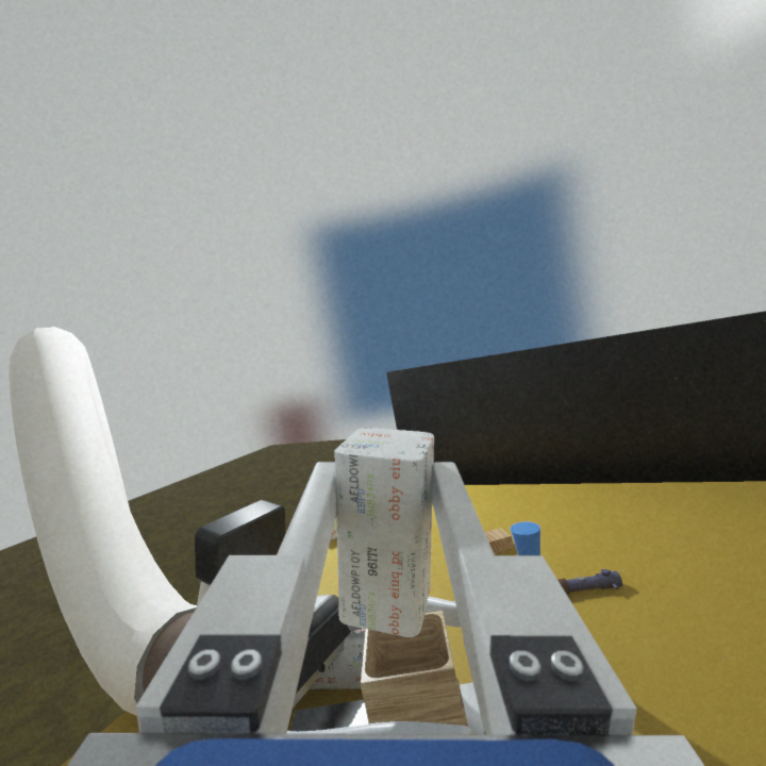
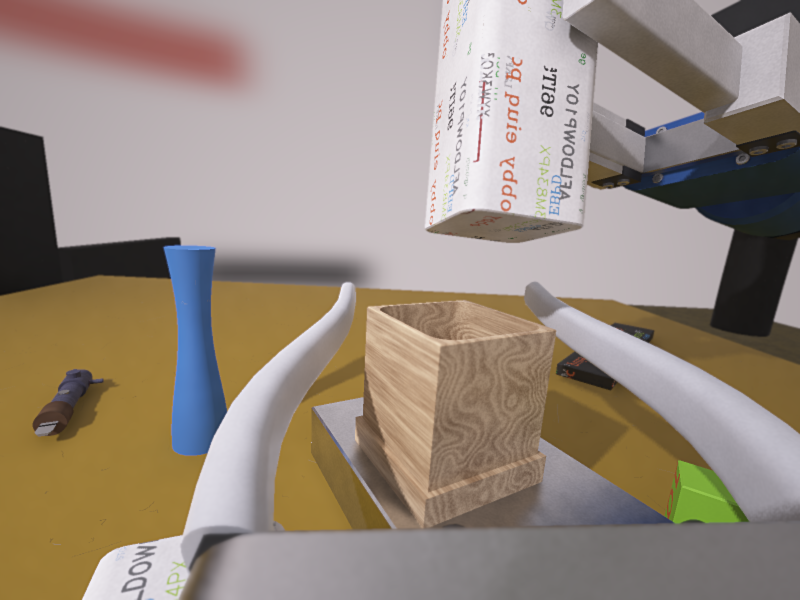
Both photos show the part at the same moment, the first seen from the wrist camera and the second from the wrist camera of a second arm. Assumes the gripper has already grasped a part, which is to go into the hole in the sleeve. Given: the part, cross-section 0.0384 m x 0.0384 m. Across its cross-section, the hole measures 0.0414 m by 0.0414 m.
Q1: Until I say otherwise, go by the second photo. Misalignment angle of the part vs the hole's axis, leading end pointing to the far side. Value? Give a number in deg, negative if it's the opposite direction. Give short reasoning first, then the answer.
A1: If it were straight, the part would be seen about 89° from end-on
It's seen about 102° from end-on
Its rear end leans 102 - 89 = 13° to the far side, so its leading end points to the near side
So: -13

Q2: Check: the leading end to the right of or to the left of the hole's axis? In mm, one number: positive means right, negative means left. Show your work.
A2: Leading end at (496, 229), hole at (455, 317)
Gap along the axis ≈ 29.3 mm
Pushed straight in, it lands at (486, 318)
Its miss has a component of 31.1 px right
Scale that way ≈ 3.06 px/mm
Offset = 31.1 / 3.06 = 10.2 mm
So: 10.2

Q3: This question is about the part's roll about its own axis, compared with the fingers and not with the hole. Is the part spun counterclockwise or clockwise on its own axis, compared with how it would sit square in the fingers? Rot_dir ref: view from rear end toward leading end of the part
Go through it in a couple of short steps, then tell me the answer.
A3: Across its leading end, its midline runs from (442, 222) to (547, 236)
Square in the fingers, that would run from (450, 219) to (536, 238)
So it's rolled about 15° clockwise
So: clockwise

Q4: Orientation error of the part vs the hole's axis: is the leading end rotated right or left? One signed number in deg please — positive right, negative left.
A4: 1

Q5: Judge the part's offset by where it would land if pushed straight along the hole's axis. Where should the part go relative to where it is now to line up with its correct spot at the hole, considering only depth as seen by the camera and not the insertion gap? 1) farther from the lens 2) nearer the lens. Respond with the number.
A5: 2

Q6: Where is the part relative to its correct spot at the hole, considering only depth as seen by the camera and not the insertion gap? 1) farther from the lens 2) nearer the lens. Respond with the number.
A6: 1

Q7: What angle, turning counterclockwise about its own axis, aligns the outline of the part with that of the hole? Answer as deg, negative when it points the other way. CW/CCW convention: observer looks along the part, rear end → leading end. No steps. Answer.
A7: 15
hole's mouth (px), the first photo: (405, 643)
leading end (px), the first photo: (386, 602)
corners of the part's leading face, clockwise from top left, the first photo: (361, 572), (430, 584), (417, 639), (336, 622)
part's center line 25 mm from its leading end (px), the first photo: (386, 556)
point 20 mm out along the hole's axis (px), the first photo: (398, 606)
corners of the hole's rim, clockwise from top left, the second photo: (372, 307), (464, 300), (549, 328), (441, 342)
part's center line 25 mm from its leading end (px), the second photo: (503, 151)
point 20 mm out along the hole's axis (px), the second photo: (461, 257)
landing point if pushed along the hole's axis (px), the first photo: (397, 657)
